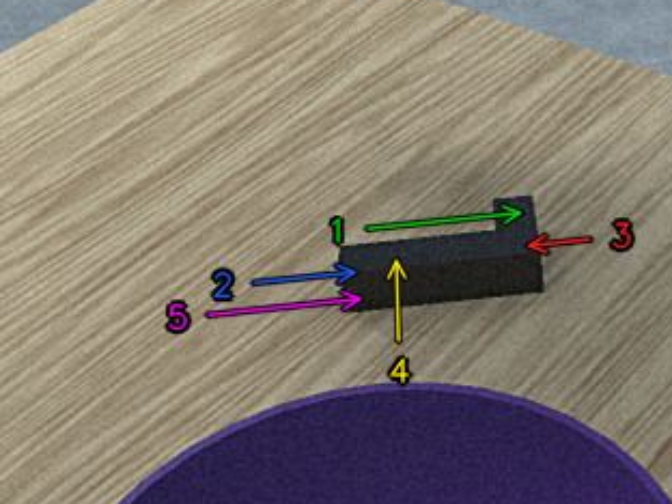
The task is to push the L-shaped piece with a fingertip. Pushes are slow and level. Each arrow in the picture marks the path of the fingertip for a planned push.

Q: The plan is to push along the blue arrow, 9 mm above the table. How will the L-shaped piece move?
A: It slides along with almost no turn.

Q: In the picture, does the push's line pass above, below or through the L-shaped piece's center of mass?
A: Through it

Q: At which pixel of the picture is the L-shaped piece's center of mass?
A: (457, 261)

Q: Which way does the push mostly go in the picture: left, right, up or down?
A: right

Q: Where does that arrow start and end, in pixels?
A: From (253, 282) to (354, 272)
